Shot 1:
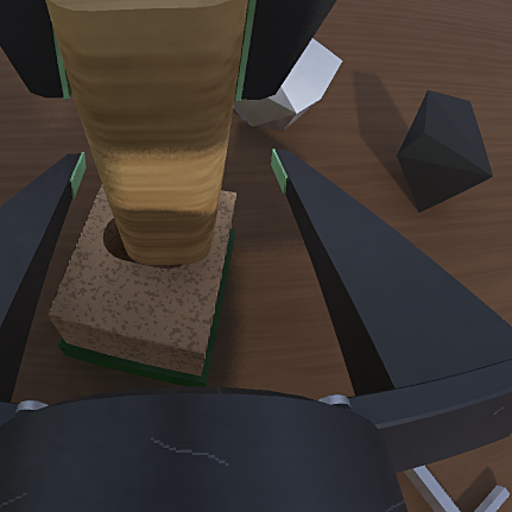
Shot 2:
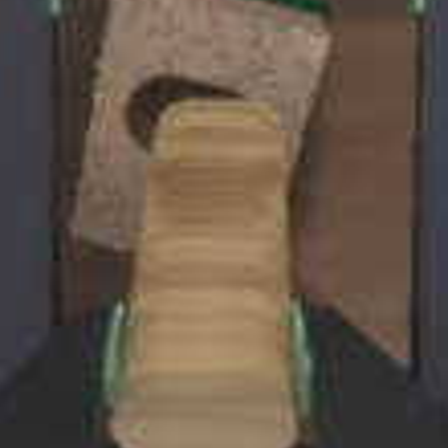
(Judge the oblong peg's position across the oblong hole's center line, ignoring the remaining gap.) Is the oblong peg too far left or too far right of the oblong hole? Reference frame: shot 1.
right

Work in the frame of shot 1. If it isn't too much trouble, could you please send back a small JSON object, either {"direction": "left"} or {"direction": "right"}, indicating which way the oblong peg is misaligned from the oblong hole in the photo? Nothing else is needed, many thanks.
{"direction": "right"}

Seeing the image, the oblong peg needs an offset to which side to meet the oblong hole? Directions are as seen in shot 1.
The left

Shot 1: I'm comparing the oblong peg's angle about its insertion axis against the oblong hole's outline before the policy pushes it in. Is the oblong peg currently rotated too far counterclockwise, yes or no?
Yes.

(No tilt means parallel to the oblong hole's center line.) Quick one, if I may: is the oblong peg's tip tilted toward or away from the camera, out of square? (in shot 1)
Away

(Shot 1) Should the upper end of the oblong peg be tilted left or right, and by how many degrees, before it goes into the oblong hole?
Right, 2 degrees

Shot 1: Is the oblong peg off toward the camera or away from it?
toward

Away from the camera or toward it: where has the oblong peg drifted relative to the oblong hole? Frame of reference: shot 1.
Toward it
